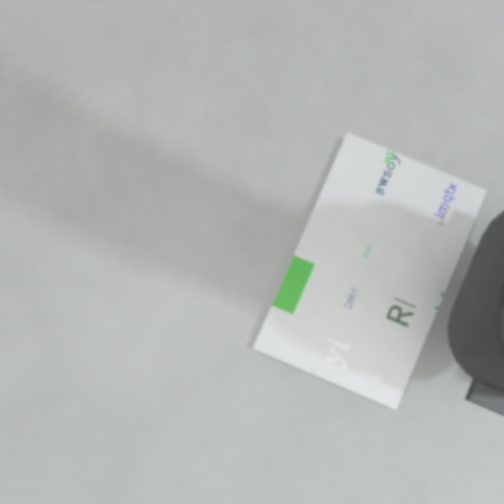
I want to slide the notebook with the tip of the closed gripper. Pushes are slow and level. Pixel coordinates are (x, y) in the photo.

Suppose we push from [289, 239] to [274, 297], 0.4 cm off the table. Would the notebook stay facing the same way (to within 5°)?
Yes
